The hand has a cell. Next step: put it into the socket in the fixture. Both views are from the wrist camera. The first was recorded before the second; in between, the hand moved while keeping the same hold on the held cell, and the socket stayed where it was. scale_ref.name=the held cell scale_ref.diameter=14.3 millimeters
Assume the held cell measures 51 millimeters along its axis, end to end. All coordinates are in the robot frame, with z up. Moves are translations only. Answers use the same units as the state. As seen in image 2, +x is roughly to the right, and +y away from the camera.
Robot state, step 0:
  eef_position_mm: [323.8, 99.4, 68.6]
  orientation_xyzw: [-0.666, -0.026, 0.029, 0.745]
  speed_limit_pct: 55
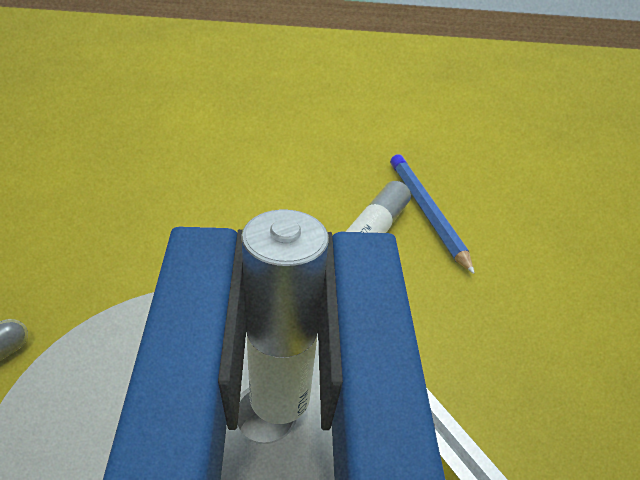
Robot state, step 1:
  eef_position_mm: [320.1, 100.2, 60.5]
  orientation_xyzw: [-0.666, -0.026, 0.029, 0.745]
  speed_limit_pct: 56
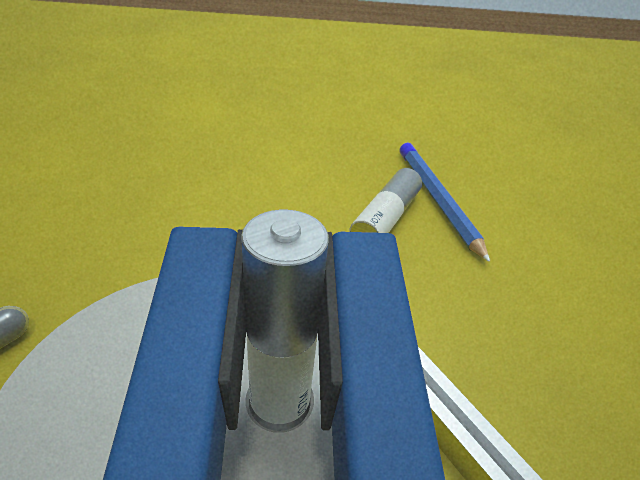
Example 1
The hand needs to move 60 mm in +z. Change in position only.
[0.0, 0.0, 60.0]

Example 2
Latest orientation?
[-0.666, -0.026, 0.029, 0.745]
